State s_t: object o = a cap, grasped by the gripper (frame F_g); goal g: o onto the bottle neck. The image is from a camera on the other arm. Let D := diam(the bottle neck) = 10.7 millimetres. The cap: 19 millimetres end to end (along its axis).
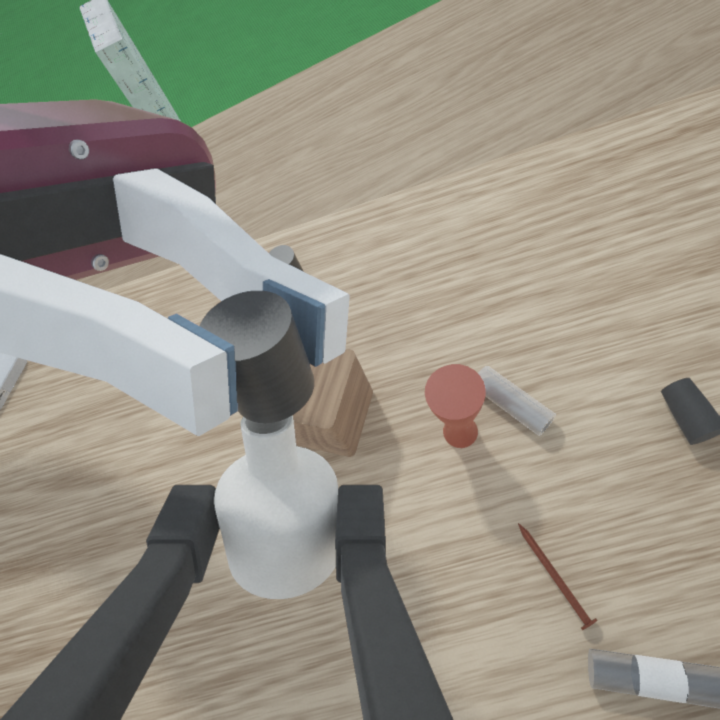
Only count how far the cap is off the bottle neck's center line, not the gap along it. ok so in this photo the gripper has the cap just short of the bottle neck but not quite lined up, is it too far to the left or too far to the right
too far to the right

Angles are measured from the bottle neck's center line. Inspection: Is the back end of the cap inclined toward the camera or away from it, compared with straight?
The back end is inclined 15° toward the camera.

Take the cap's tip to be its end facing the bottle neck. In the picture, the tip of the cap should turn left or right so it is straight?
left

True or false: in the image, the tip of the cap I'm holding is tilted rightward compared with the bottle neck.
True

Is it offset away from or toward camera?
Away

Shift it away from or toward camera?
Toward
